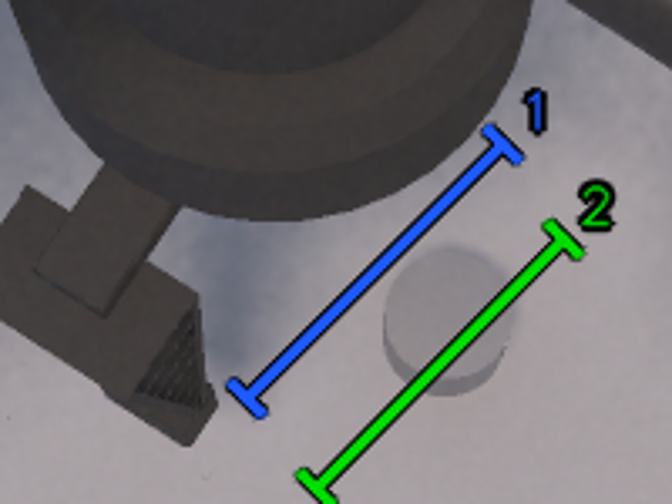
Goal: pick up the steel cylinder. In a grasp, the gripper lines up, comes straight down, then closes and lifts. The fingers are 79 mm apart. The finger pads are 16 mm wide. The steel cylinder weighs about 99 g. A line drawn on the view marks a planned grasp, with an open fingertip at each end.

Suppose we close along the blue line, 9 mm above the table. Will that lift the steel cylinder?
No
